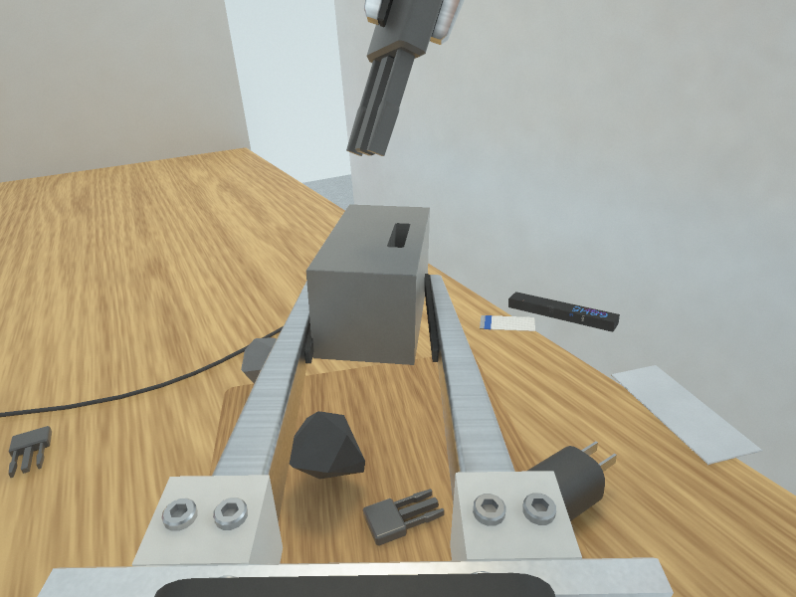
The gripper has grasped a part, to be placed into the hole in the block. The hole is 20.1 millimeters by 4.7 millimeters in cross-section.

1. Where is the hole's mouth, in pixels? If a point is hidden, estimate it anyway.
(399, 234)
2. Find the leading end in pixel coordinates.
(364, 153)
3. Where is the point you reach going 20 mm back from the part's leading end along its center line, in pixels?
(388, 72)
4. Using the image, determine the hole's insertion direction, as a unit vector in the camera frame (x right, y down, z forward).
[-0.01, 0.89, 0.45]
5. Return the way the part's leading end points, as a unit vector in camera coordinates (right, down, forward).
[-0.30, 0.95, 0.12]
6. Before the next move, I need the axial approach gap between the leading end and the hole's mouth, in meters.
0.025
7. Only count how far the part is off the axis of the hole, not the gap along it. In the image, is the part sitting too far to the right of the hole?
No
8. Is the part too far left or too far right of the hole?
left
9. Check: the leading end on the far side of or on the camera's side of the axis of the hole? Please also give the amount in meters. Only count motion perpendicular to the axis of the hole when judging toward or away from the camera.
0.011 m to the camera's side
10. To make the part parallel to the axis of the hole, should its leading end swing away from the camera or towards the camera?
away
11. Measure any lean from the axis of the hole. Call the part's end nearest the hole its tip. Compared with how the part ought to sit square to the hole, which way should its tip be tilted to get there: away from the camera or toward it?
Away from the camera
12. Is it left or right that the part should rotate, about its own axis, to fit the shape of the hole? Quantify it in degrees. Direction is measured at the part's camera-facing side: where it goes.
27.8° left
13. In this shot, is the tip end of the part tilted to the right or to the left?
It's tilted to the left.
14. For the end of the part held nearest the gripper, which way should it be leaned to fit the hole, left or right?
left
